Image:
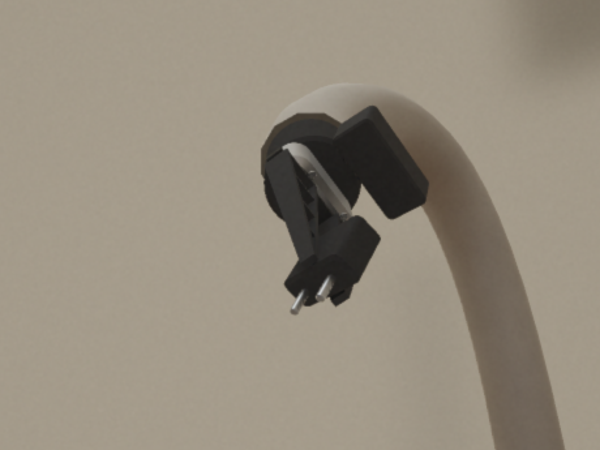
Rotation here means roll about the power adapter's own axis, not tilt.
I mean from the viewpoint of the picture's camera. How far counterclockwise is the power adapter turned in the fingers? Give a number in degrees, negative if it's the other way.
7.5
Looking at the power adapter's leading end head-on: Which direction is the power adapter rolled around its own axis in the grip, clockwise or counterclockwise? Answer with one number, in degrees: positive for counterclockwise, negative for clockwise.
7.5
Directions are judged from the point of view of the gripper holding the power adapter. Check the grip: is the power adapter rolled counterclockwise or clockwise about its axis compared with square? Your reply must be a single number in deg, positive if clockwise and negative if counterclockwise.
7.5
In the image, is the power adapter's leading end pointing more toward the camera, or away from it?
Toward
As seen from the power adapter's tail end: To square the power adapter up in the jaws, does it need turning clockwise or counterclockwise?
Counterclockwise
